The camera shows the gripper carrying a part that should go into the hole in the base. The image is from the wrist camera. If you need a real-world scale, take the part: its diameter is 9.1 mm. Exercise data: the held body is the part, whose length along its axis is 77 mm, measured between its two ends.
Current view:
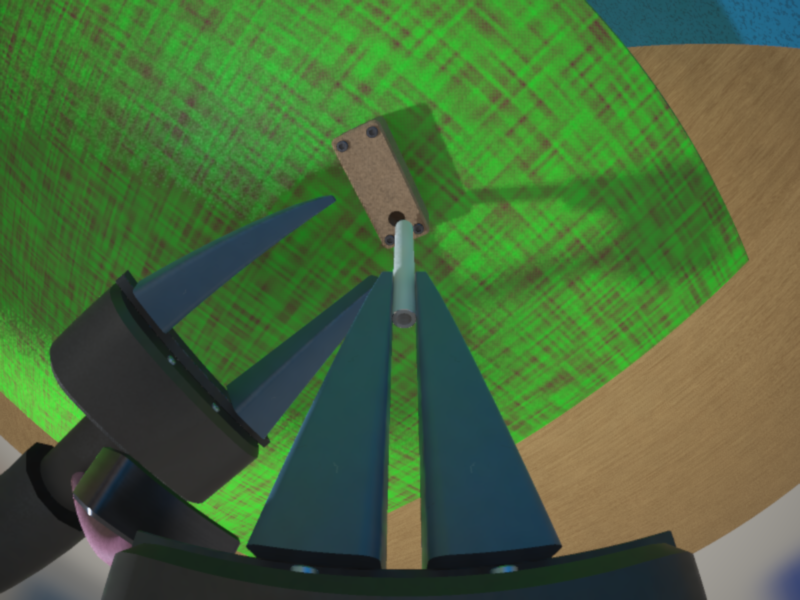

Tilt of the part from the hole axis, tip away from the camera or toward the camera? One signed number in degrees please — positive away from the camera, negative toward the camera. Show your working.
Tip at (404, 227)
50 mm back along its center line: (404, 279)
If it were straight, that would be at (398, 271)
The difference has a component of 7.1 px away from the camera
At about 2.11 px/mm, that's 7.1 / 2.11 = 3.4 mm
Its tail end leans asin(3.4 / 50) = 4° that way, so its tip points toward the camera
=> -4
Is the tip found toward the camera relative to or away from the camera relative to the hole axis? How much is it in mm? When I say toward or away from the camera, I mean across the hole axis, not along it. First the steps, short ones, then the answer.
Tip at (404, 227), hole at (396, 219)
Gap along the axis ≈ 9.6 mm
Pushed straight in, it lands at (405, 221)
Its miss has a component of 1.2 px away from the camera
Scale that way ≈ 1.69 px/mm
Offset = 1.2 / 1.69 = 0.7 mm
=> away, 0.7 mm
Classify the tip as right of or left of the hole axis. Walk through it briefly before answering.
Tip at (404, 227), hole at (396, 219)
Gap along the axis ≈ 9.6 mm
Pushed straight in, it lands at (405, 221)
Its miss has a component of 8.5 px right
Scale that way ≈ 1.82 px/mm
Offset = 8.5 / 1.82 = 4.7 mm
=> right
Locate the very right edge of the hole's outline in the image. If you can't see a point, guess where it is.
(405, 220)
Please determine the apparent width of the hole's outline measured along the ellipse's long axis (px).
17 px
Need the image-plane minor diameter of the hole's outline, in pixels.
16 px
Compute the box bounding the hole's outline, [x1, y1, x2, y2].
[388, 210, 405, 227]
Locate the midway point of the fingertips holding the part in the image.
(404, 286)
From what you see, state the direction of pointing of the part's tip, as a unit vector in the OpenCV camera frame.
[0.00, -0.59, 0.81]
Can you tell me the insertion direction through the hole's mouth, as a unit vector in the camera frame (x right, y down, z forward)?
[0.05, -0.52, 0.85]
